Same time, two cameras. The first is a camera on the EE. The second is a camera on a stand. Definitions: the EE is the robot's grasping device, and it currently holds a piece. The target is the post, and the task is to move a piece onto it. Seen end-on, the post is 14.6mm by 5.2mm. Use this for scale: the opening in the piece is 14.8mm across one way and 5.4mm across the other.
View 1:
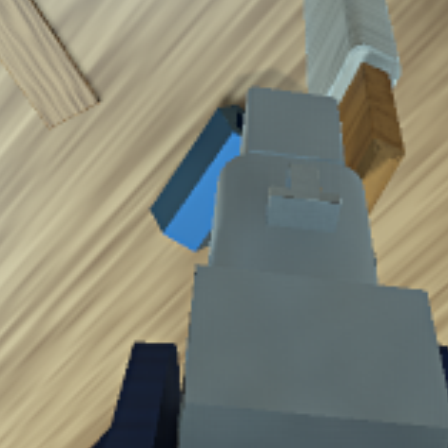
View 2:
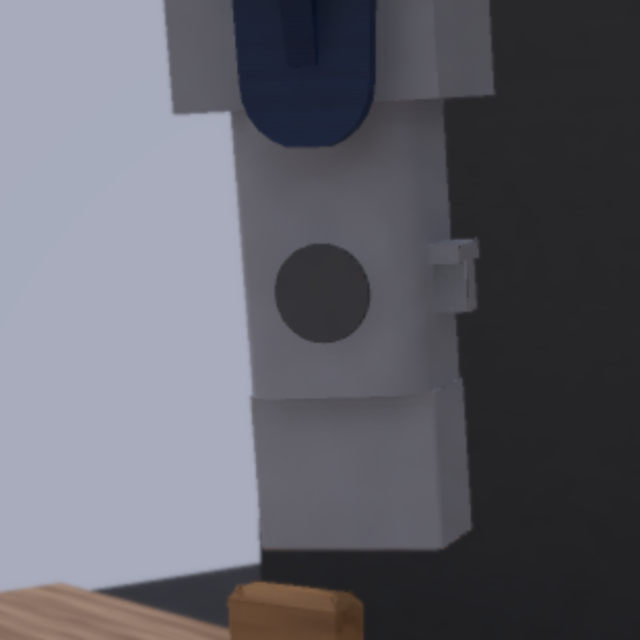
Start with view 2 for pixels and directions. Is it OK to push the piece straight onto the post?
No. Tilt the piece's back end 3° right, pivoting on its leading end. Roll it 17° clockwise, as seen from its back end. Move the piece 8.1 mm left and 10.6 mm closer to the camera. Then slide it straight on.
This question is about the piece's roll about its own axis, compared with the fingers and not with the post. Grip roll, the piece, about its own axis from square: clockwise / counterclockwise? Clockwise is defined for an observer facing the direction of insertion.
Clockwise
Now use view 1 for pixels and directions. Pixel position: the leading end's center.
(281, 163)
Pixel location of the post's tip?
(366, 191)
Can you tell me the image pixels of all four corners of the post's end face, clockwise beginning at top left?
(376, 146), (401, 158), (356, 234), (332, 223)
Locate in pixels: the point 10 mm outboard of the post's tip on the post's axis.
(370, 226)
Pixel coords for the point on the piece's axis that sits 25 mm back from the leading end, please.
(285, 267)
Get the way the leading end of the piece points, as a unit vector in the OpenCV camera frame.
[-0.02, -0.67, 0.74]
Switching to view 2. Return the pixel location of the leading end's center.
(367, 539)
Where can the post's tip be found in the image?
(294, 589)
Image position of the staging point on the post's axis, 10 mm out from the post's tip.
(292, 496)
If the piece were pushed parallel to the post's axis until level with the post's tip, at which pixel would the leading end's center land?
(368, 568)
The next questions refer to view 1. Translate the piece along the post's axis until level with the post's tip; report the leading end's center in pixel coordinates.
(281, 153)
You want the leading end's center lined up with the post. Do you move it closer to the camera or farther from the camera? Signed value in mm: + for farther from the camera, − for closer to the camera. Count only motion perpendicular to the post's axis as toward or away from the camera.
6.9
